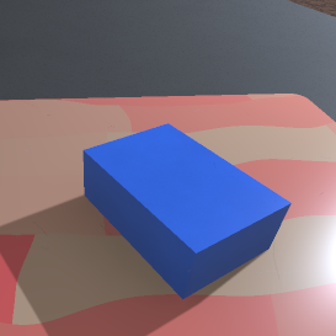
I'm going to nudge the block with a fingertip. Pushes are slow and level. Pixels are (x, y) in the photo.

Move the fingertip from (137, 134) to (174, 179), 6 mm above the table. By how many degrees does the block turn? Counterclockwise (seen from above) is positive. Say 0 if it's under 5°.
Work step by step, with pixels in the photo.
In the photo, it goes mostly down.
The center of mass is at (174, 198). Projected to the push's height, it's at (171, 212).
The push's line passes right of the center of mass.
Pushing down, right of the center of mass, turns it clockwise.
Answer: -11
